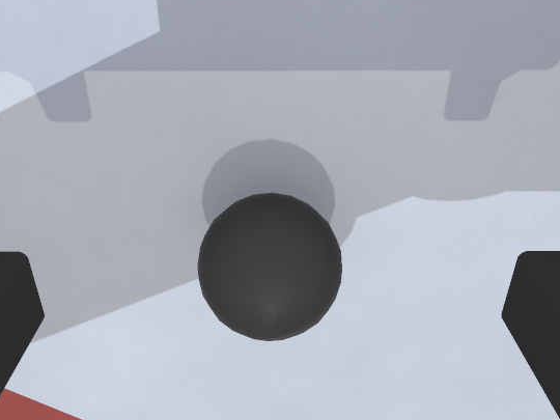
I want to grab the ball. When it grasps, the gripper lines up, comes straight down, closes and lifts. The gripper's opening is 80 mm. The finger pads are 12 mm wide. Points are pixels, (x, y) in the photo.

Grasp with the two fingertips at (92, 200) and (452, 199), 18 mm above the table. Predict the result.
It slips out as the fingers close.
